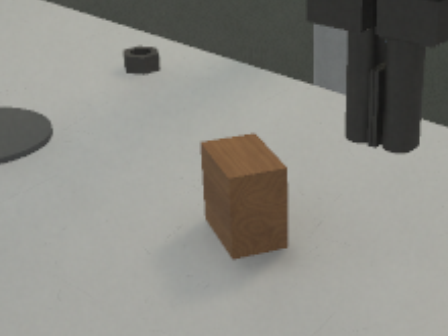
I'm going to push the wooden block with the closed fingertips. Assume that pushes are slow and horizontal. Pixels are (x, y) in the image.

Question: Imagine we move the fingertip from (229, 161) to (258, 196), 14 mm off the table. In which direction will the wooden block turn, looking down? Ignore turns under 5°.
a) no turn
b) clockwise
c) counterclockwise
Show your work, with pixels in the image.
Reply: In the image, it goes mostly down.
The center of mass is at (244, 194). Projected to the push's height, it's at (244, 209).
The push's line passes right of the center of mass.
Pushing down, right of the center of mass, turns it clockwise.
Answer: b
